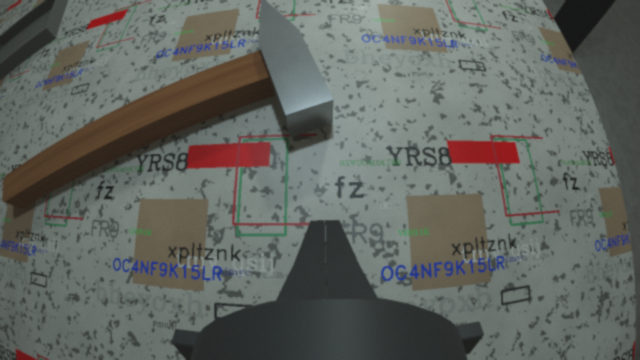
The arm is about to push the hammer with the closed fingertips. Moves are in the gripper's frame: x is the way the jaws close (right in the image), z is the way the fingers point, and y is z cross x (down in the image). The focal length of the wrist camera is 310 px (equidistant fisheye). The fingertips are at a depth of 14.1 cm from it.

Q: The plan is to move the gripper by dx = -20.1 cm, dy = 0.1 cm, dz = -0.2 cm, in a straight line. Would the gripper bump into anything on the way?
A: No

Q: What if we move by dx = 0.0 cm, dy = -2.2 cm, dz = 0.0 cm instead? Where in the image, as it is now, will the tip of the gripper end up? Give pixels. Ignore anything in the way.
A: (323, 184)

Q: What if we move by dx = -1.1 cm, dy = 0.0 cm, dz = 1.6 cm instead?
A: (303, 202)

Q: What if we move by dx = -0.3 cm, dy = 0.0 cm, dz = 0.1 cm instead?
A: (318, 221)
